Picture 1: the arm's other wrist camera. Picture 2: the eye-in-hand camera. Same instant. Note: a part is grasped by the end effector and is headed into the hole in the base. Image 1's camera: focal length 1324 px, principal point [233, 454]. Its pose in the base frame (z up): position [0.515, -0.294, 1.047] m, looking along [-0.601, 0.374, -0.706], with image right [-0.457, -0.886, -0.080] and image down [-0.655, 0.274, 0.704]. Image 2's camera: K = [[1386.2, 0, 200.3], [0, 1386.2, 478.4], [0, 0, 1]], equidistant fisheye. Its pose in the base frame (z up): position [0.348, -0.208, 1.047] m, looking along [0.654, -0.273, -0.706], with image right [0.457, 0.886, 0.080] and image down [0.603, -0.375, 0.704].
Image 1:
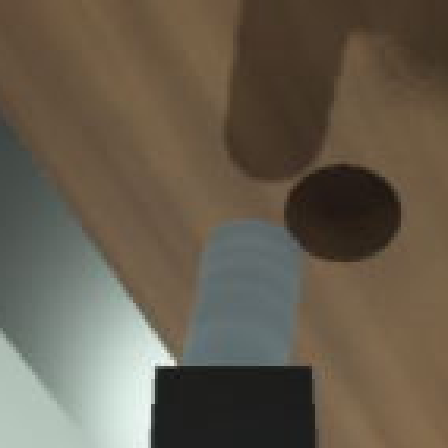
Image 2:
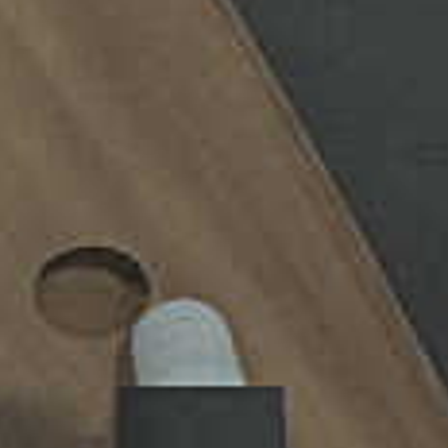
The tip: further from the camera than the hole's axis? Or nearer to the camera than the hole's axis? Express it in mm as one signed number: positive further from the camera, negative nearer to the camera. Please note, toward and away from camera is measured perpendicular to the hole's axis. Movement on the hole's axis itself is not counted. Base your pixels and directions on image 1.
-0.3

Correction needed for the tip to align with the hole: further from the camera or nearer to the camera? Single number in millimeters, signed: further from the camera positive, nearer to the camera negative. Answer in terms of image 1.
+0.3

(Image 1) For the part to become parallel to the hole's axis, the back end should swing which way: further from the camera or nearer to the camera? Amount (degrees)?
Nearer, 10°

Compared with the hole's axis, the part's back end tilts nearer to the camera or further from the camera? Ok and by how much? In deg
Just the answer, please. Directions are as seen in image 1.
Further, 10°

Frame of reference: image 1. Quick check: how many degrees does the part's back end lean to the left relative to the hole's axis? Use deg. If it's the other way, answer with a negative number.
+3

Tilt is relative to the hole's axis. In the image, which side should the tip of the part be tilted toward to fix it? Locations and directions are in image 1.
Left

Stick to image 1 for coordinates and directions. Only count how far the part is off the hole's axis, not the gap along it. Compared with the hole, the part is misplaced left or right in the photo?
Left

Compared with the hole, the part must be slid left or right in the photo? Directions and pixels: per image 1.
Right
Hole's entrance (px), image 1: [342, 215]
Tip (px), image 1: [253, 255]
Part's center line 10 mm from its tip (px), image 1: [242, 322]
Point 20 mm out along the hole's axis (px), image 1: [338, 323]
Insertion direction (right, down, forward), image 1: [0.08, -0.70, 0.71]
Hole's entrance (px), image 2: [91, 293]
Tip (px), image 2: [180, 343]
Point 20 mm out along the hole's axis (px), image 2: [95, 406]
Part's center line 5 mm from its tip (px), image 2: [186, 365]
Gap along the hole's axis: 9.5 mm
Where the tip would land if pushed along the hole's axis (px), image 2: [175, 292]
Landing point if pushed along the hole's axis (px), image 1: [259, 207]

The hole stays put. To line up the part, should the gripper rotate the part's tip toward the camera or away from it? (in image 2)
Rotate the tip 10° toward the camera.

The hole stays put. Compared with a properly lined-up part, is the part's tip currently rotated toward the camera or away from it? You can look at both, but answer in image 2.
The tip is rotated 10° away from the camera.
